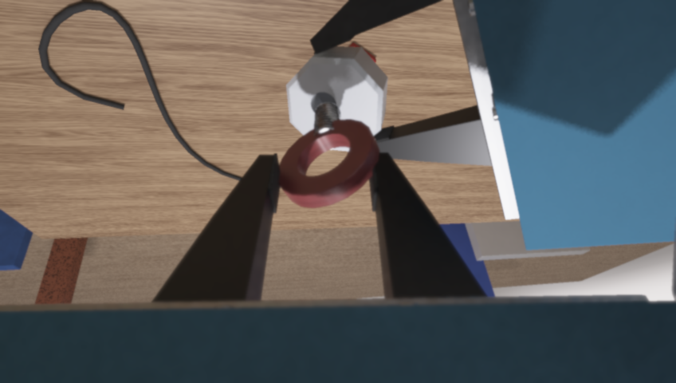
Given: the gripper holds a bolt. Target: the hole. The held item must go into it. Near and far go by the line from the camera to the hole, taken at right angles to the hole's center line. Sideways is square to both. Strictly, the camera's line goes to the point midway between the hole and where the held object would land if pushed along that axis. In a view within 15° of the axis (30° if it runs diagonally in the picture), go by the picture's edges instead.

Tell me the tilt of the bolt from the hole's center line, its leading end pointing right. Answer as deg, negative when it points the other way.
-16
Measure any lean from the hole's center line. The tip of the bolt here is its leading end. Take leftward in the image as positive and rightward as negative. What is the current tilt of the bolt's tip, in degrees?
16°
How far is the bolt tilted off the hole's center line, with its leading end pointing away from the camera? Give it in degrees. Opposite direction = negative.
-1
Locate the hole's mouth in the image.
(323, 105)
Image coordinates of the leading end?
(327, 113)
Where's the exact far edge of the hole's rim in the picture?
(317, 115)
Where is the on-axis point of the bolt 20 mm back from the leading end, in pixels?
(327, 146)
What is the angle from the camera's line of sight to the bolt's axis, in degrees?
33
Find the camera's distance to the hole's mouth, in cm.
14.2 cm
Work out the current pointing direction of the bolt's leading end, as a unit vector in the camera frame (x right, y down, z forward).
[-0.01, -0.71, 0.70]
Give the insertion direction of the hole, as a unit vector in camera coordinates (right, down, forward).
[0.22, -0.58, 0.79]
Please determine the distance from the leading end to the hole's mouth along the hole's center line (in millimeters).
6
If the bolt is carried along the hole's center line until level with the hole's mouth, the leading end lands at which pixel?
(331, 107)
